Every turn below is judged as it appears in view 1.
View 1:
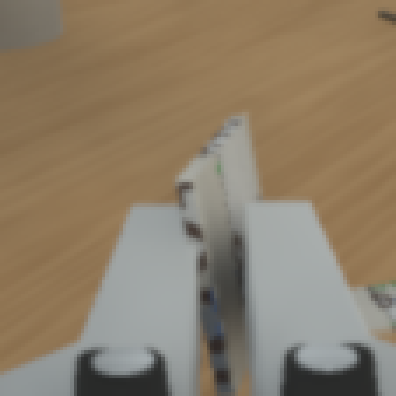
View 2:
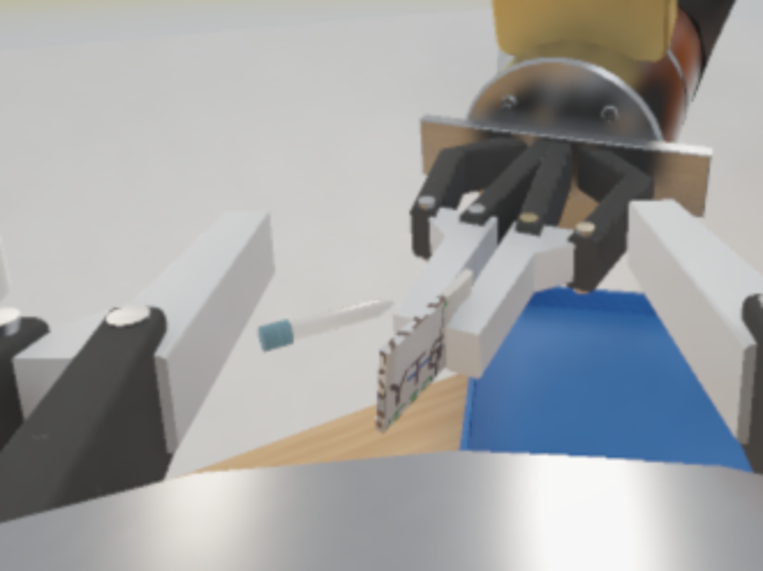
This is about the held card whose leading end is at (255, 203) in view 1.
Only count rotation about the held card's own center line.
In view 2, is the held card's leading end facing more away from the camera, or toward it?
toward
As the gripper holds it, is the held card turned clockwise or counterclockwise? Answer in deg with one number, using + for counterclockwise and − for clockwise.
9
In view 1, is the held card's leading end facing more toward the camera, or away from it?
away
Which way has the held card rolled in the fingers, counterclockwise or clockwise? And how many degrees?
counterclockwise, 9 degrees
